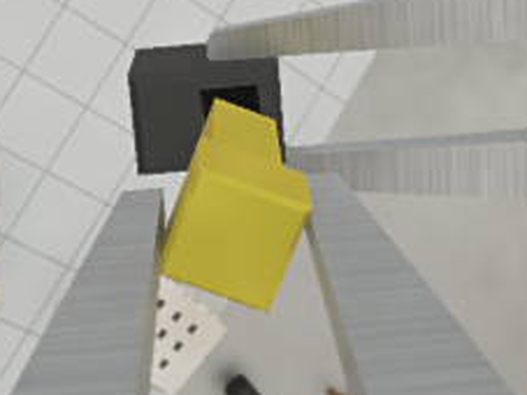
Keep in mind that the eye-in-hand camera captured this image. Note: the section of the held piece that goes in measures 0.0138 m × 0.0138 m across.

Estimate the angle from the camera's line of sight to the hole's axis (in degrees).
16°

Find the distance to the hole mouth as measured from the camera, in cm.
22.2 cm

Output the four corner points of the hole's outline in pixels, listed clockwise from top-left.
[199, 89], [258, 84], [263, 141], [204, 146]

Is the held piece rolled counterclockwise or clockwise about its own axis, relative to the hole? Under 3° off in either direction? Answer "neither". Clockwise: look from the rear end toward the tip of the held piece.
Clockwise

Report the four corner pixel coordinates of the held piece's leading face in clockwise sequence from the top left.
[215, 98], [275, 120], [252, 177], [193, 155]

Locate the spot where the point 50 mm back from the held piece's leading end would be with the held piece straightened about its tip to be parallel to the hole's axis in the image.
[244, 228]

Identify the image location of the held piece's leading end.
[234, 138]

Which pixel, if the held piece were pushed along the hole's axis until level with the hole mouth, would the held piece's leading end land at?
[231, 112]

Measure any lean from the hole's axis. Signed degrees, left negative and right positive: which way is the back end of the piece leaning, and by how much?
-2°

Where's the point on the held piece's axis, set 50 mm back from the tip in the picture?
[233, 227]

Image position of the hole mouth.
[231, 115]

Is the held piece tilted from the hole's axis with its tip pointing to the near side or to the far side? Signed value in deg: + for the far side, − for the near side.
0

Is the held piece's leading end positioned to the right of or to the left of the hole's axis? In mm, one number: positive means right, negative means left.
-0.1

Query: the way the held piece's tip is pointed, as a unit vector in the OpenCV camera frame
[0.01, -0.18, 0.98]

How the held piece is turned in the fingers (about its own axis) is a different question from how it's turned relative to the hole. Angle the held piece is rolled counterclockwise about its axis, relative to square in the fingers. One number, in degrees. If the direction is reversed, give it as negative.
-26

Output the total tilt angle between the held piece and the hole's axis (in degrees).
2°
